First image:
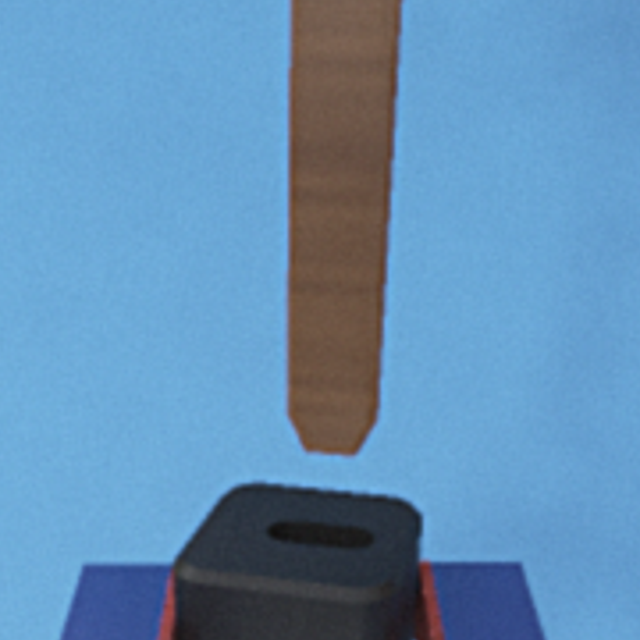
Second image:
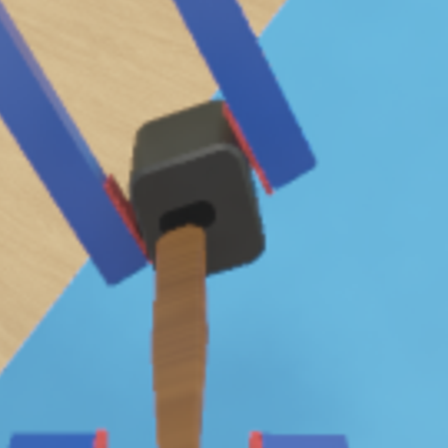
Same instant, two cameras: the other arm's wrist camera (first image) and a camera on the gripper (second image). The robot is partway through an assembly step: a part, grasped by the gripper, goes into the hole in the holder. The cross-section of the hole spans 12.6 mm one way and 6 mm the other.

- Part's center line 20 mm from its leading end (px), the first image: (337, 256)
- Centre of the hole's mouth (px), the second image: (187, 219)
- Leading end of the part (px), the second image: (180, 233)
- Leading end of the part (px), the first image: (331, 451)
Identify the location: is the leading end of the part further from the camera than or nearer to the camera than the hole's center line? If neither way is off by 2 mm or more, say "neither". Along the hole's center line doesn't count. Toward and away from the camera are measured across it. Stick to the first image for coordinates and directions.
neither
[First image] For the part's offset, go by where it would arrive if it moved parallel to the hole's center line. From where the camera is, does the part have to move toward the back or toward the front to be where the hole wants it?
back
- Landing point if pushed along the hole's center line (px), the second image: (180, 215)
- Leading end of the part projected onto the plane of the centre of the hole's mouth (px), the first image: (328, 540)
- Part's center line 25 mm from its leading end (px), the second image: (180, 281)
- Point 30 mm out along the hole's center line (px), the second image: (187, 274)
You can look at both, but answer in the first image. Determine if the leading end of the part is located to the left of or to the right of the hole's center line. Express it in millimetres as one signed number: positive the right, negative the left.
1
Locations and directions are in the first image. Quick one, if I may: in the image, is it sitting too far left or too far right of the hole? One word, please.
right
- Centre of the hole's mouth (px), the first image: (320, 534)
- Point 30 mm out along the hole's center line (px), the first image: (328, 258)
